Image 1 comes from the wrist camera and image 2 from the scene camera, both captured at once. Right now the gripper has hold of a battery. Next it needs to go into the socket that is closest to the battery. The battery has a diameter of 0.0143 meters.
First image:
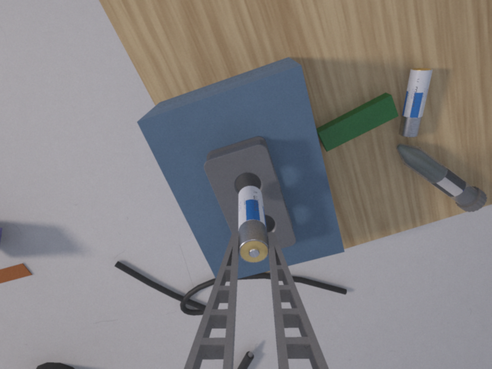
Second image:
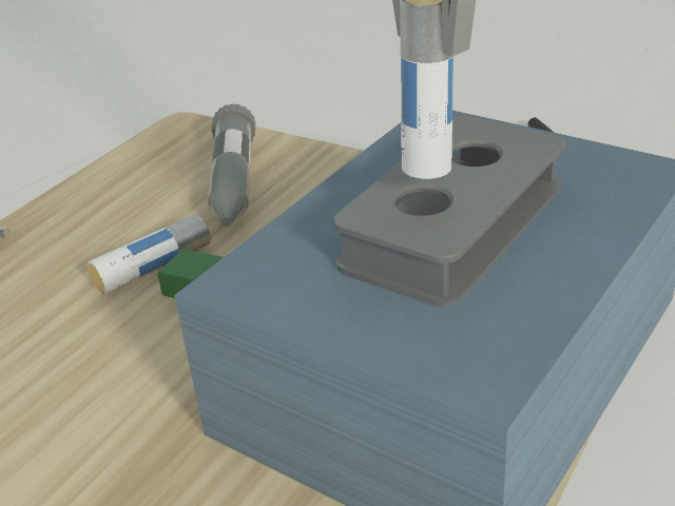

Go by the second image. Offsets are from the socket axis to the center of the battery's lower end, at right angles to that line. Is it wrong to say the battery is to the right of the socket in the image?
No

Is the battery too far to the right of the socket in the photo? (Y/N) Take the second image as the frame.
Y

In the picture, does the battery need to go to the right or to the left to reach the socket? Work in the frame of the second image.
It needs to go to the left.

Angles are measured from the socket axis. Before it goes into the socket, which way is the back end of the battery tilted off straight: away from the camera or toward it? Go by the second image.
The back end is tilted 2° away from the camera.

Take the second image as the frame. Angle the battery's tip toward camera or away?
away

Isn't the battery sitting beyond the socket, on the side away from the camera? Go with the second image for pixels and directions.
Yes

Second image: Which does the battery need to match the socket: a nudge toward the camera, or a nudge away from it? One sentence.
It needs a nudge toward the camera.

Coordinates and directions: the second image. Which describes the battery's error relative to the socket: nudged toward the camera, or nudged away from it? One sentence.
It's nudged away from the camera.
